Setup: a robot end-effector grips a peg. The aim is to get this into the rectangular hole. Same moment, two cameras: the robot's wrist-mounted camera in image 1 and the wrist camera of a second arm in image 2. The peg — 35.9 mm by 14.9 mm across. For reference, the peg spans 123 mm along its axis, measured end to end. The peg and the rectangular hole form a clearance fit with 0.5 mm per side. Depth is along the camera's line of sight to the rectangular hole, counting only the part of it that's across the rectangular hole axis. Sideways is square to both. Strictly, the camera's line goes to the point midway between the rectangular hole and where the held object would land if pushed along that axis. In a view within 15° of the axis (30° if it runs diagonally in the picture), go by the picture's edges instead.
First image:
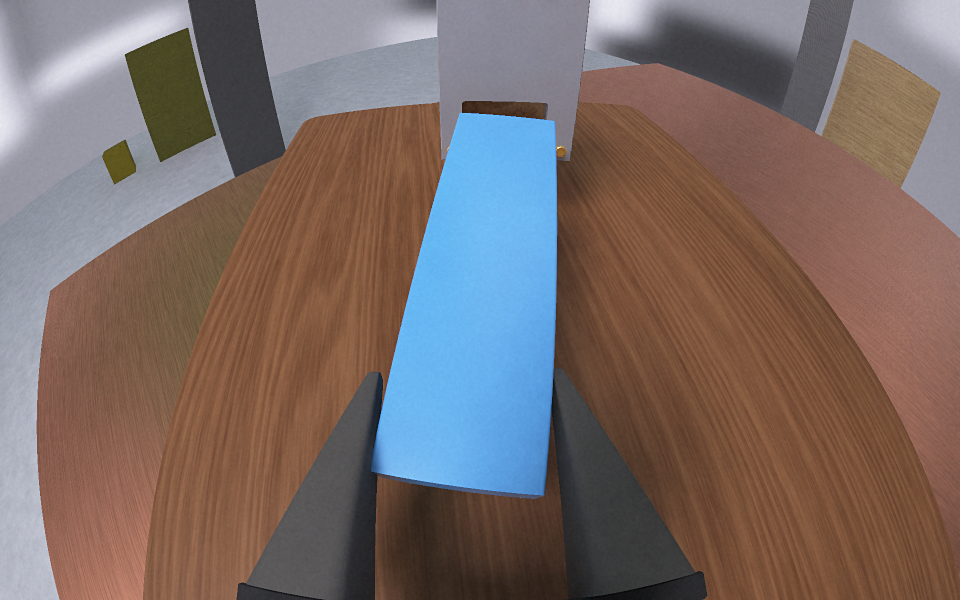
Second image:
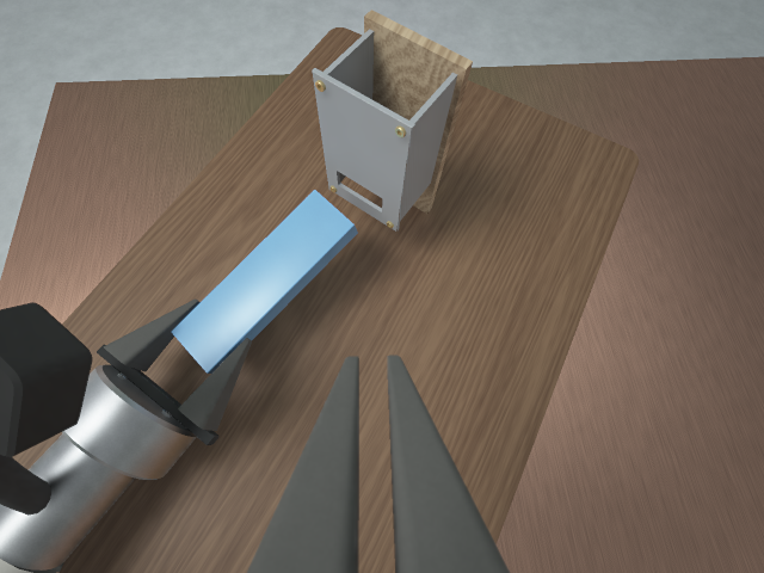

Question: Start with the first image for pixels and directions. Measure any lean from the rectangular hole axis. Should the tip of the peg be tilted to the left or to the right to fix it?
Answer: The tip should be tilted to the left.

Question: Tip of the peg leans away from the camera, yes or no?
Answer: No

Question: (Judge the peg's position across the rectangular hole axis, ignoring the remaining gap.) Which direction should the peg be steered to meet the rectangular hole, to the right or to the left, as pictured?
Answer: It should be steered to the right.

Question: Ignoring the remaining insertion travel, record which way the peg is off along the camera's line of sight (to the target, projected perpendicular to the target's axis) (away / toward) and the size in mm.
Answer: Toward, 3 mm
